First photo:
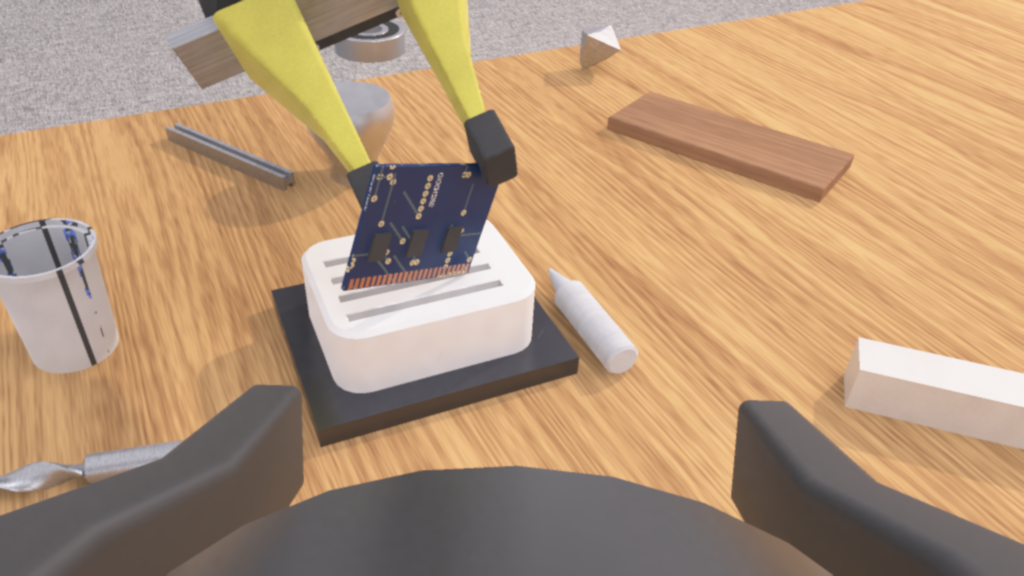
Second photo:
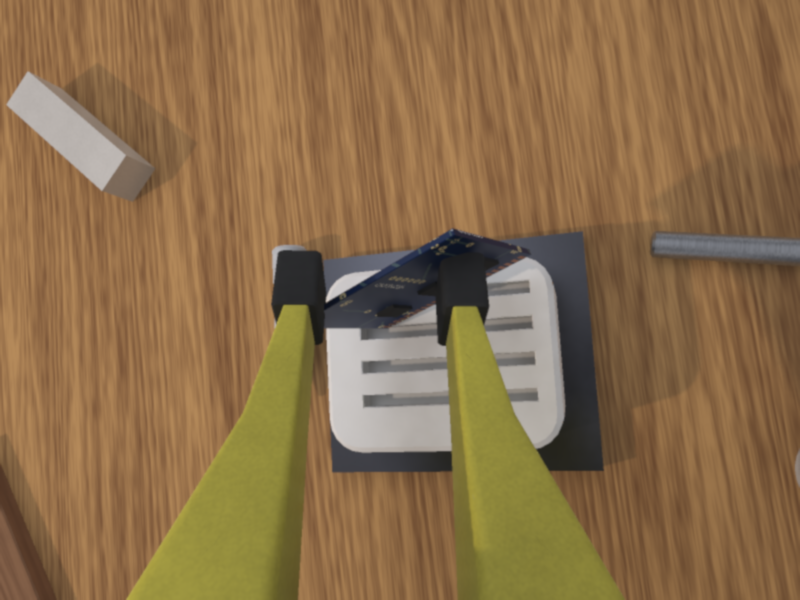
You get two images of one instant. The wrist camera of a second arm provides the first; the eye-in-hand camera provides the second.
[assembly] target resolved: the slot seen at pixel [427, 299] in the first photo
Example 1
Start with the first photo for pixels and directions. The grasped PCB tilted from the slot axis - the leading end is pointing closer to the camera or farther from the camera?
Closer
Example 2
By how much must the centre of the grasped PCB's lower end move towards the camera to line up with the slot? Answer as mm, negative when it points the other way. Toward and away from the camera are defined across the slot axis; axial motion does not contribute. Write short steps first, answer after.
The first photo: leading end at (408, 280), slot at (427, 299)
The second photo: leading end at (453, 291), slot at (440, 294)
Let g be the gap along the axis, d the offset away from the first photo's camera, and s the offset to the right in the first photo
s ≈ -5.5 mm
In the first photo it looks 6.0 mm out along the axis: 0.79 g + 0.62 d + 0.01 s = 6.0
In the second photo it looks -2.1 mm across the axis (down is positive): 0.98 d + 0.21 s = -2.1
Solving: g = 8.4 mm, d = -1.0 mm
Answer: -1.0
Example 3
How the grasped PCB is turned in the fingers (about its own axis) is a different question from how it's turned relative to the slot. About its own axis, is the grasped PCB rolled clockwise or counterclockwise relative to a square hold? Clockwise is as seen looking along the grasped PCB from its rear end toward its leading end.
Counterclockwise
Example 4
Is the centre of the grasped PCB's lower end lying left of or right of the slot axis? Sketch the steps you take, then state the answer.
Leading end at (408, 280), slot at (427, 299)
Gap along the axis ≈ 8.5 mm
Pushed straight in, it lands at (409, 301)
Its miss has a component of 17.4 px left
Scale that way ≈ 3.17 px/mm
Offset = 17.4 / 3.17 = 5.5 mm
Answer: Left
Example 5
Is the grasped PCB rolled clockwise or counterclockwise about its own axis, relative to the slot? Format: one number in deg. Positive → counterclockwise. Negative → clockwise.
+18
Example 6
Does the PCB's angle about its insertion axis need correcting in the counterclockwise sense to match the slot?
No.
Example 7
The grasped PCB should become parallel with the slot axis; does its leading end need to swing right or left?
Right
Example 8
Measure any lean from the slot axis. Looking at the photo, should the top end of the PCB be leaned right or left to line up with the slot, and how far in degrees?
Left, 17°
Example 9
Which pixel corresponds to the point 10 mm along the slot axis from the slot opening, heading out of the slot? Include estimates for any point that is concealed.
(426, 274)
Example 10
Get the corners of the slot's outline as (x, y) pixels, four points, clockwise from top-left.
(346, 314), (498, 279), (503, 285), (349, 321)
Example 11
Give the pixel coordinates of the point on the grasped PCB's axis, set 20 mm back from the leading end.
(426, 224)
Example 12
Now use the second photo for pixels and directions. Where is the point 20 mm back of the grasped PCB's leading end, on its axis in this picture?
(414, 287)
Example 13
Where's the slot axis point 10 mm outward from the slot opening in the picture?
(433, 290)
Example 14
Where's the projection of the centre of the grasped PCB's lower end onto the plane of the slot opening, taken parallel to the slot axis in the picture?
(459, 295)
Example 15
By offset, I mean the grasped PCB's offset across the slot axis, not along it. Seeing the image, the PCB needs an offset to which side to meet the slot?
The left
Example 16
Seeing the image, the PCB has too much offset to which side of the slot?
The right
